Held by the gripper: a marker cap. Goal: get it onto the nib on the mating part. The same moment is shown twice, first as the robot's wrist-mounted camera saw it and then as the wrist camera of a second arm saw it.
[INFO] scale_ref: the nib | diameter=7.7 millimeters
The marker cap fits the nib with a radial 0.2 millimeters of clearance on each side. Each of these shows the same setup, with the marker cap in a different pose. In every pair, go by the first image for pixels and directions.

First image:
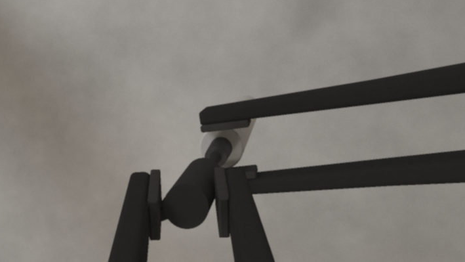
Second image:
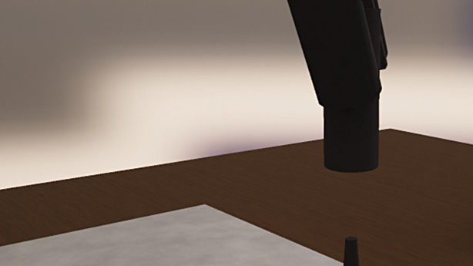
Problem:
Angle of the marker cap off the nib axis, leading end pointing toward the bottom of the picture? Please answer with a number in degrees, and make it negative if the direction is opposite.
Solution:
0
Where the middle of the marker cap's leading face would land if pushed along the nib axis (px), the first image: [211, 164]

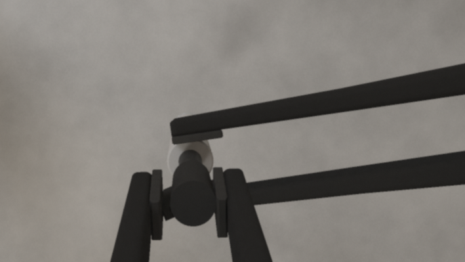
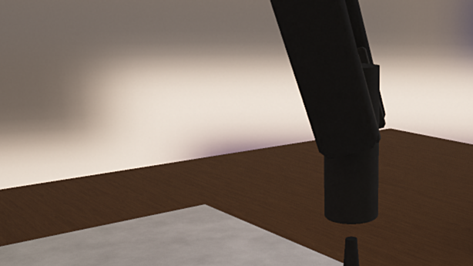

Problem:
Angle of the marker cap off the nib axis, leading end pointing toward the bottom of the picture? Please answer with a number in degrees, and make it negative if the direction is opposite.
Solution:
0
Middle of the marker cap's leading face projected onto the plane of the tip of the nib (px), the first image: [191, 176]

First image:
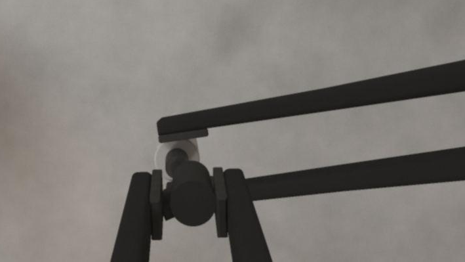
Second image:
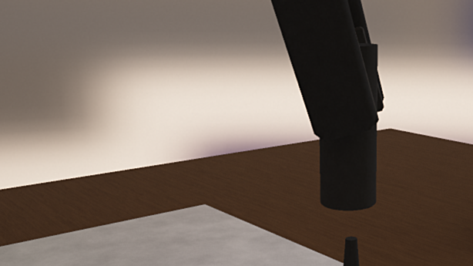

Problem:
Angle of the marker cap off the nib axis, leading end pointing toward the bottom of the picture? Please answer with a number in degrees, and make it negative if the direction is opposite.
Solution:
0
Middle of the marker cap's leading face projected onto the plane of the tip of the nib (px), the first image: [191, 173]

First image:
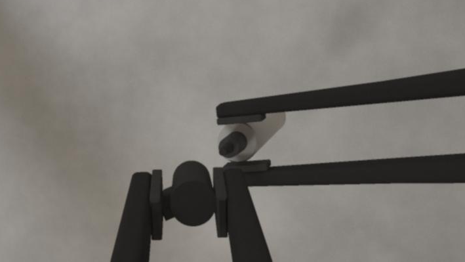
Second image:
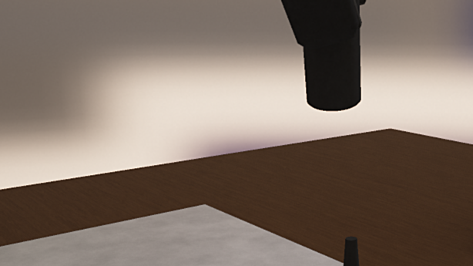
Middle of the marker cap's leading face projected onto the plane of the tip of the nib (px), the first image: [212, 163]

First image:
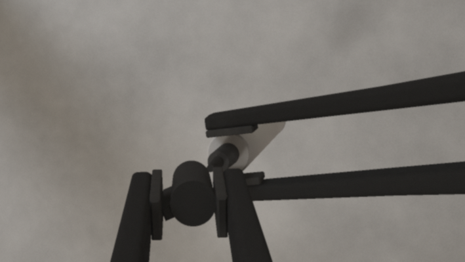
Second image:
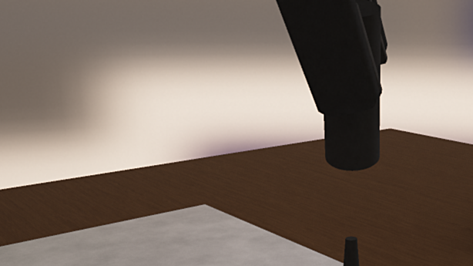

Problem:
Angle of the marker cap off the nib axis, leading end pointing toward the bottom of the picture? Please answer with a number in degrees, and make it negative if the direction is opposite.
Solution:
1
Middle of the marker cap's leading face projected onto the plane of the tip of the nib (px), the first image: [205, 168]

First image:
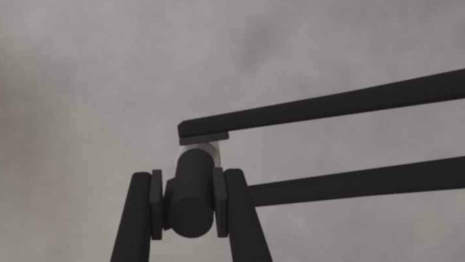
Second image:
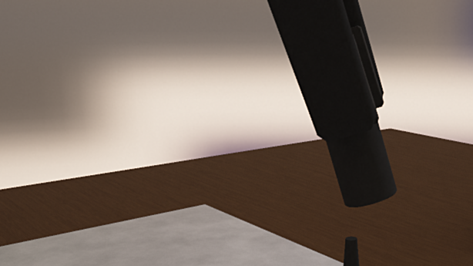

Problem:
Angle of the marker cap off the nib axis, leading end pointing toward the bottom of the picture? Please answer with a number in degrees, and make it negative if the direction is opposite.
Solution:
-16
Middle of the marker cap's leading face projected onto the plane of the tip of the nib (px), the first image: [196, 161]
